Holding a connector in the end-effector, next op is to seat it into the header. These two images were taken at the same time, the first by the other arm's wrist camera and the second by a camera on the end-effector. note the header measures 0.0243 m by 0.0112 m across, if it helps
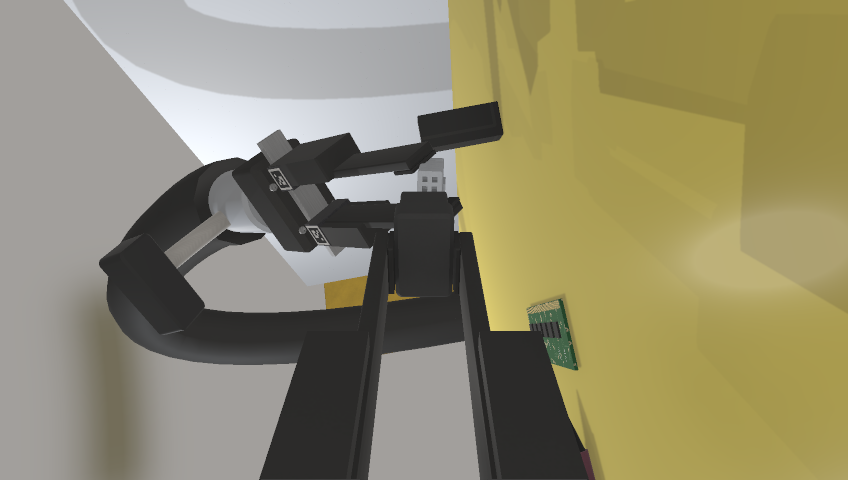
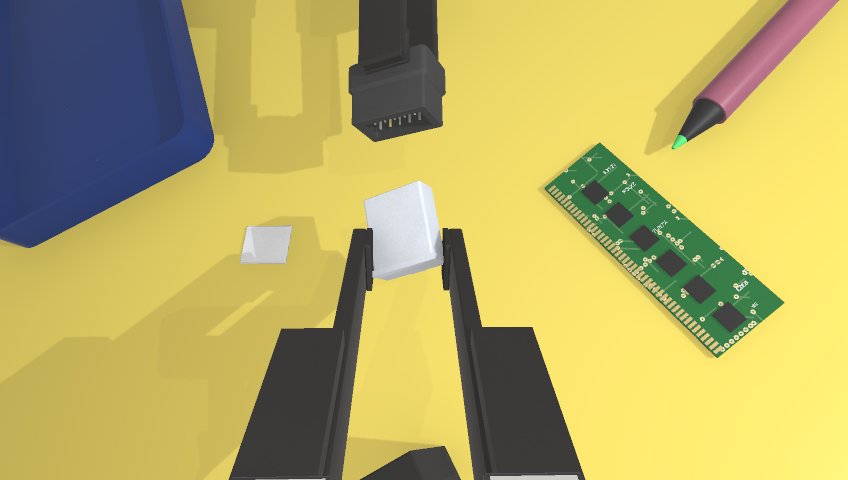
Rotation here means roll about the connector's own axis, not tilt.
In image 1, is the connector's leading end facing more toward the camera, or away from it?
toward
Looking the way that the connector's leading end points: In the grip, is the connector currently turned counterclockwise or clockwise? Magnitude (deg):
counterclockwise, 28.4 degrees
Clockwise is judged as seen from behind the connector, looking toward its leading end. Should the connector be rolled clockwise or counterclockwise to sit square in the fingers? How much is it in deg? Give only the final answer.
clockwise, 28.4 degrees
